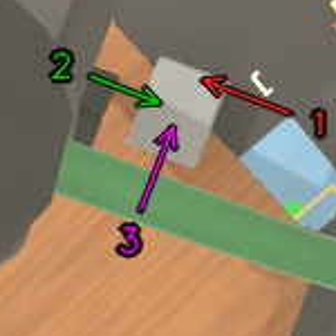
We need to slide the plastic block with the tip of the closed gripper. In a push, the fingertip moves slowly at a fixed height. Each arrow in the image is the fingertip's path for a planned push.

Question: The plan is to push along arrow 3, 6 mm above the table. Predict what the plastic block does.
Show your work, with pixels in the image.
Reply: The push goes from (140, 210) to (172, 128).
In the image, it goes mostly up.
The center of mass is at (178, 111).
The push's line passes through the center of mass.
Pushing up, through the center of mass, slides it with almost no turn.
Answer: It slides along with almost no turn.
